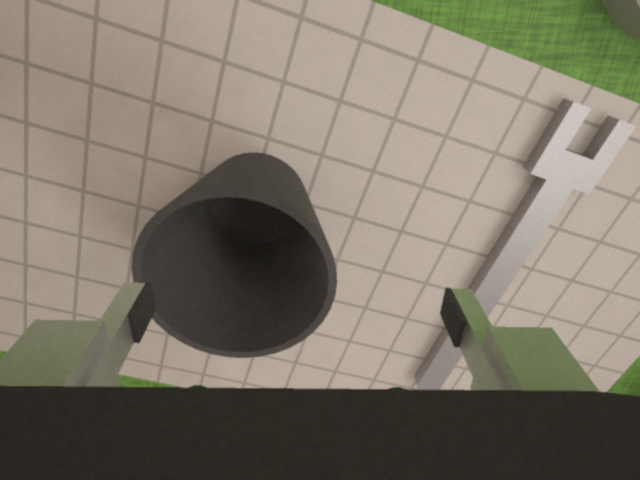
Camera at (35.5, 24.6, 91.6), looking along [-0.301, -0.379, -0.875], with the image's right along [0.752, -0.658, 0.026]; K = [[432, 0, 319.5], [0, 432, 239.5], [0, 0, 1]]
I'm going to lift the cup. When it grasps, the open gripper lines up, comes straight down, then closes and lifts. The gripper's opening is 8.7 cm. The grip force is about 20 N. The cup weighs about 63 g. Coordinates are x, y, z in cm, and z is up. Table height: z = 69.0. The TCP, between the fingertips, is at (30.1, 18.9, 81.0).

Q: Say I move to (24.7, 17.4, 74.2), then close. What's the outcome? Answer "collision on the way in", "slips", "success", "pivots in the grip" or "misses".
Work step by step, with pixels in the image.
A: Open fingertips: (151, 291) and (330, 294)
Their height above the table: 5.2 cm
Way in: clear.
The fingers overlap it by 2.9 cm from their tips.
Width at the pads: 6.8 cm
Once gripped, the pads press on it about 20° from head-on.
Weight: about 63 g
Center of mass: (248, 232), 2.6 cm horizontally from the middle of where it's gripped
The pads can hold that.
Answer: success

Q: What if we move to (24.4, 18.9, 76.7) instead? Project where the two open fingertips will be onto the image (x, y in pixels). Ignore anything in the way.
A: (101, 307) and (305, 310)

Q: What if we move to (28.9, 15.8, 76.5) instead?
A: (228, 290) and (430, 294)

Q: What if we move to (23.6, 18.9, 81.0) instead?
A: (34, 398) and (288, 399)
